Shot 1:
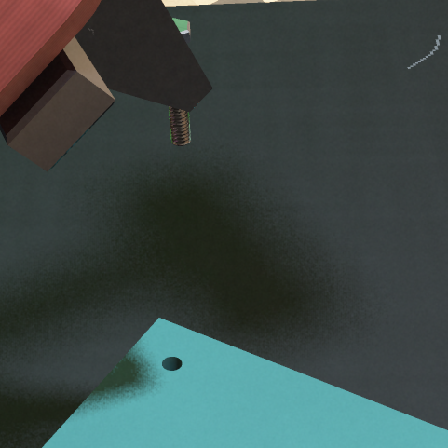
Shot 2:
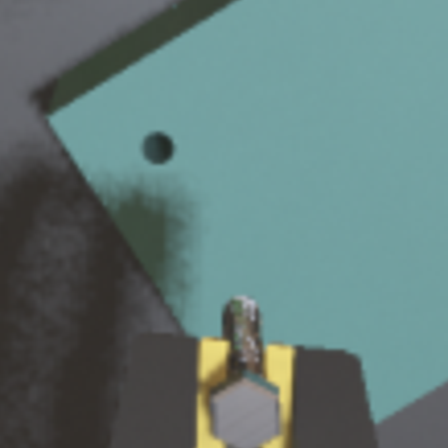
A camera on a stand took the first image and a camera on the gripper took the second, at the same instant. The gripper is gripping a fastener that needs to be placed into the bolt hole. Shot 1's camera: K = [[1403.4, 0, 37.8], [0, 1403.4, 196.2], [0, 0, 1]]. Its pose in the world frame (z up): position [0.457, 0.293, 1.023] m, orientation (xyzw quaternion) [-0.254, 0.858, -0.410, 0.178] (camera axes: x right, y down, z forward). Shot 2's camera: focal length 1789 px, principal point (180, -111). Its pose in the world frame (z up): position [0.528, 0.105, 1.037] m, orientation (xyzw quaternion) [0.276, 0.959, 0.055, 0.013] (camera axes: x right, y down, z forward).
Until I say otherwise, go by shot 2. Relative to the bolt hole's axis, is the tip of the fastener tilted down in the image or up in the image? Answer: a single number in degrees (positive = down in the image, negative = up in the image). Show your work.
Tip at (241, 313)
10 mm back along its center line: (243, 363)
If it were straight, that would be at (246, 361)
The difference has a component of 1.8 px down in the image
At about 13.42 px/mm, that's 1.8 / 13.42 = 0.1 mm
Its rear end leans asin(0.1 / 10) = 1° that way, so its tip points up in the image
=> -1
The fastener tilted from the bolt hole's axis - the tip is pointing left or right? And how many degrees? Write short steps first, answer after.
Tip at (241, 313)
10 mm back along its center line: (243, 363)
If it were straight, that would be at (246, 361)
The difference has a component of 3.2 px left
At about 13.92 px/mm, that's 3.2 / 13.92 = 0.2 mm
Its rear end leans asin(0.2 / 10) = 1° that way, so its tip points right
=> 1 degree right
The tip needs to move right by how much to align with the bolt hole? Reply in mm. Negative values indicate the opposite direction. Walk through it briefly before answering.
Tip at (241, 313), bolt hole at (157, 148)
Gap along the axis ≈ 51.2 mm
Pushed straight in, it lands at (222, 144)
Its miss has a component of 64.3 px right
Scale that way ≈ 9.45 px/mm
Offset = 64.3 / 9.45 = 6.8 mm
=> -6.8
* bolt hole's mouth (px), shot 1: (172, 363)
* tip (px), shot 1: (180, 141)
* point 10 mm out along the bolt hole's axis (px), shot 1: (169, 320)
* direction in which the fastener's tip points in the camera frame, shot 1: [0.12, 0.80, 0.59]
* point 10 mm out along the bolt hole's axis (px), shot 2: (157, 173)
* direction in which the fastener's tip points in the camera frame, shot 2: [0.02, -0.13, 0.99]
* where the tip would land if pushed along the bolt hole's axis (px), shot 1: (191, 387)
